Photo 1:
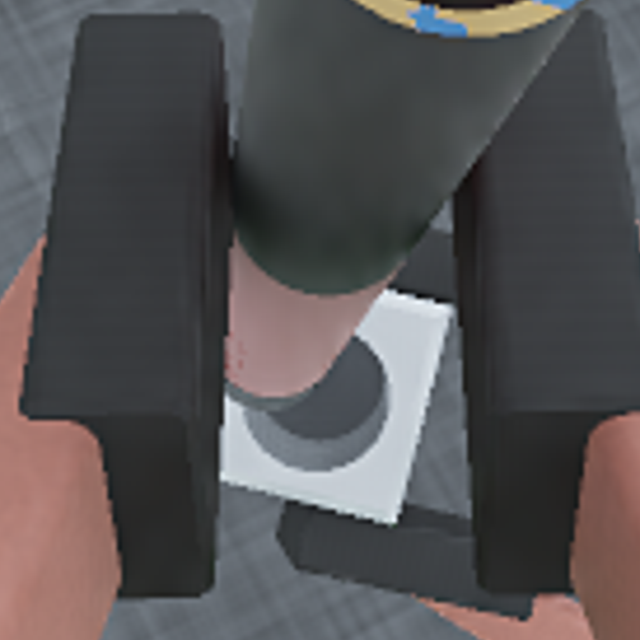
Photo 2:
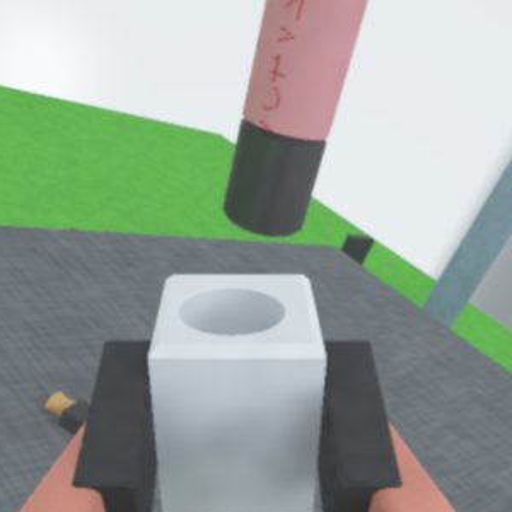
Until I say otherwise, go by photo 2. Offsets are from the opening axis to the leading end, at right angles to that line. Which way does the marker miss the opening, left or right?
right
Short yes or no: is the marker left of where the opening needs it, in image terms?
No
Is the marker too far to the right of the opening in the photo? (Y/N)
Y
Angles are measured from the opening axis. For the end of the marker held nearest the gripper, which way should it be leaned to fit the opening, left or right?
left
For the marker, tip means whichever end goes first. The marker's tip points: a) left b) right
a
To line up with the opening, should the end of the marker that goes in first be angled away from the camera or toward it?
toward
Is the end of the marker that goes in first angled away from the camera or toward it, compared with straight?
away
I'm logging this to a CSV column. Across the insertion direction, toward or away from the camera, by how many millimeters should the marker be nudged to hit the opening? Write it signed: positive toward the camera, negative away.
6.6
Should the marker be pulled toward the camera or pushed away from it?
pulled
